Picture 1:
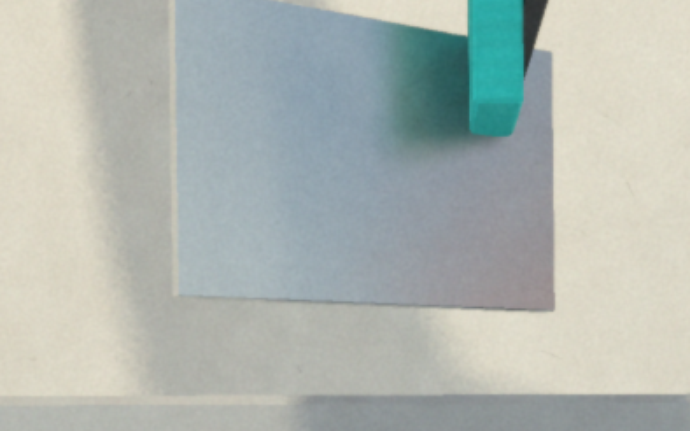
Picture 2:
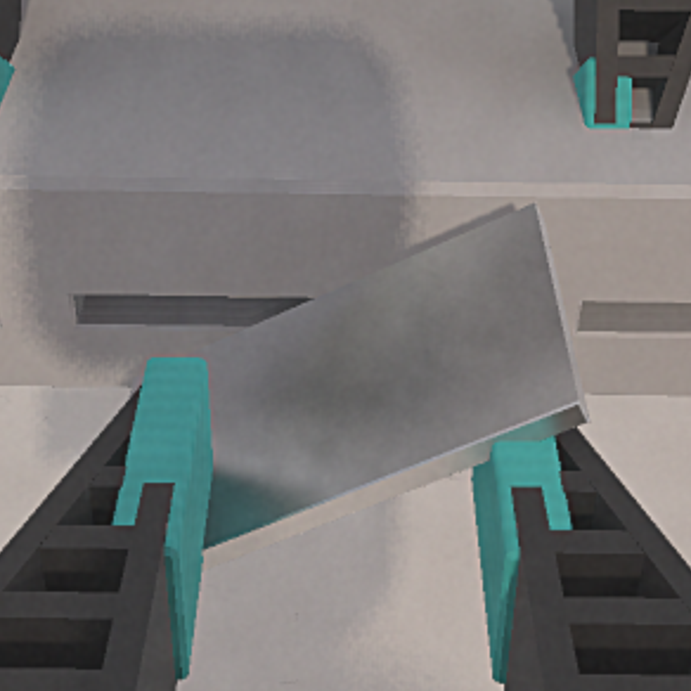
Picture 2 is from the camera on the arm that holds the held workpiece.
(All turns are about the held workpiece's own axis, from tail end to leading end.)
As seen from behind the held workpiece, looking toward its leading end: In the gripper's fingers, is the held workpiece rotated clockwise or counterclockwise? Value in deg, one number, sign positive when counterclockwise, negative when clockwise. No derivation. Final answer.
28
